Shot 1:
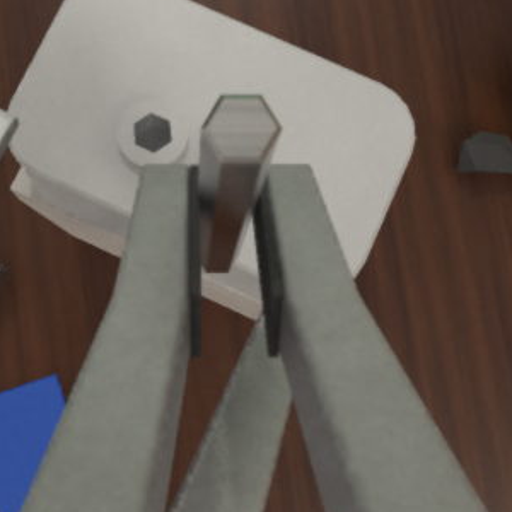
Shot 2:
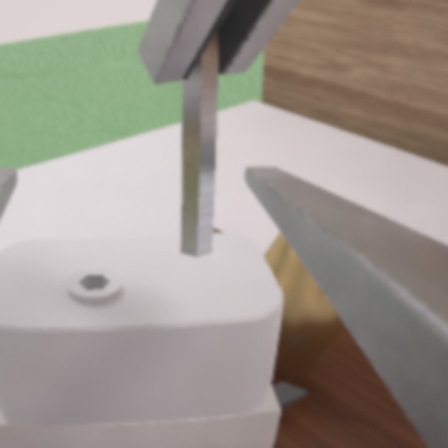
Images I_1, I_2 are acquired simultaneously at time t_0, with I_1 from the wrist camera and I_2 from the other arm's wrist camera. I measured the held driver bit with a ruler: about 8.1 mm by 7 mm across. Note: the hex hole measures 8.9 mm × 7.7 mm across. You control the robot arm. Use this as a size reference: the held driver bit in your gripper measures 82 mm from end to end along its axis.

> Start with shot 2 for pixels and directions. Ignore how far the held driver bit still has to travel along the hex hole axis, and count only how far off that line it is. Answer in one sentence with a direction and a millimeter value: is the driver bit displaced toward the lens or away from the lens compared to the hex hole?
It is displaced 19.3 mm toward the lens.
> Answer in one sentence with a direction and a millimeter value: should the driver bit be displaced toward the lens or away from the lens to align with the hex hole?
It should be displaced 19.3 mm away from the lens.
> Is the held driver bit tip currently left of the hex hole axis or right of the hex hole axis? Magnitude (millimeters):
right, 25.0 mm
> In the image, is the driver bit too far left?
No
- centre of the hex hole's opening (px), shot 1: (152, 132)
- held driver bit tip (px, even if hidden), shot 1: (217, 254)
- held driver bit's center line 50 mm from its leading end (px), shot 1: (228, 195)
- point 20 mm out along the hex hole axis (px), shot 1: (148, 103)
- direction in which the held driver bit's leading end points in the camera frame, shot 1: [0.00, 0.20, 0.98]
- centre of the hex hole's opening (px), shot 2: (94, 282)
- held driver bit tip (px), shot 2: (195, 250)
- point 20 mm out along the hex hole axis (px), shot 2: (91, 217)
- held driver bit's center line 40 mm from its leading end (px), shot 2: (199, 75)
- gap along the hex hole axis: 20.7 mm
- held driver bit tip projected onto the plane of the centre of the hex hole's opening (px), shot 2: (192, 322)
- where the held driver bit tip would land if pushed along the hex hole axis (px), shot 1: (213, 269)
